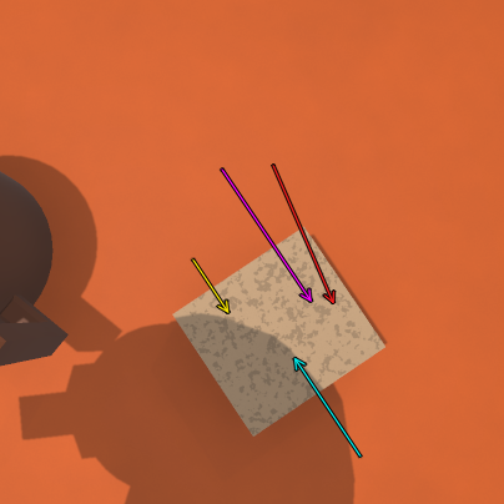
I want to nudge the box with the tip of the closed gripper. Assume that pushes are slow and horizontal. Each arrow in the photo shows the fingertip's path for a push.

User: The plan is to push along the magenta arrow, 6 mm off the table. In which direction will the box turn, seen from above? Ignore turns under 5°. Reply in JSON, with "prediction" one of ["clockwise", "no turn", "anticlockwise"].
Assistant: {"prediction": "clockwise"}
